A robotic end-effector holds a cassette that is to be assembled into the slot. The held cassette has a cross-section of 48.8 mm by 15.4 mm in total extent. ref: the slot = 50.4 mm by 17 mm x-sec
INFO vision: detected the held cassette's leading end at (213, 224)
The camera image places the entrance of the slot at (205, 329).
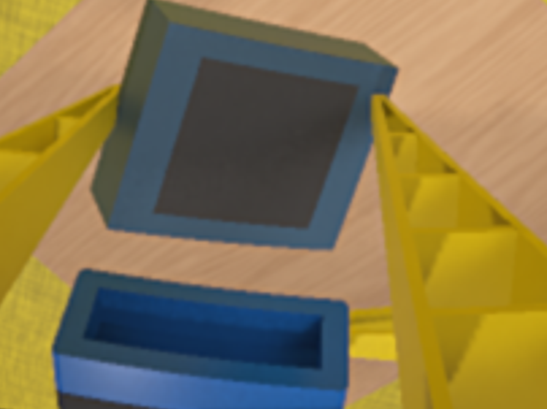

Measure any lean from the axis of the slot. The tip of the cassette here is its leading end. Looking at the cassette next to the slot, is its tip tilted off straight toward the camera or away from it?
Its tip is tilted off toward the camera.
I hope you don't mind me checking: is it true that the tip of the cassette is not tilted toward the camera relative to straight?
No
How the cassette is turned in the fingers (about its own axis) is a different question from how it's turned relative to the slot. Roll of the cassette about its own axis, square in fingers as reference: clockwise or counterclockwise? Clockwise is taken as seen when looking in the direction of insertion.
counterclockwise
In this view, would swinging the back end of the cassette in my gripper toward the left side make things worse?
No
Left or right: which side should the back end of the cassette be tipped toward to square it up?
Left
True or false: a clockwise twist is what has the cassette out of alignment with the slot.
False
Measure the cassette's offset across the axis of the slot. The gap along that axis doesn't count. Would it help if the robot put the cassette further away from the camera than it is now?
No
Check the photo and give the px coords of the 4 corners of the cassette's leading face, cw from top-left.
(89, 190), (302, 216), (332, 251), (106, 230)
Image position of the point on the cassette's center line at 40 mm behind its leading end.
(272, 45)
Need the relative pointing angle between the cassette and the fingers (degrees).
90.3 degrees
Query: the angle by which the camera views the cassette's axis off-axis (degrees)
64.7 degrees
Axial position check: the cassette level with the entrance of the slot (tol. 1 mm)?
no
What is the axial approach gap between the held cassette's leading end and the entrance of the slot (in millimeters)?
28.5 mm
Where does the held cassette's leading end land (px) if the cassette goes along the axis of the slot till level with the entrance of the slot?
(207, 320)
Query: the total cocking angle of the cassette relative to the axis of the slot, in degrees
19.1 degrees
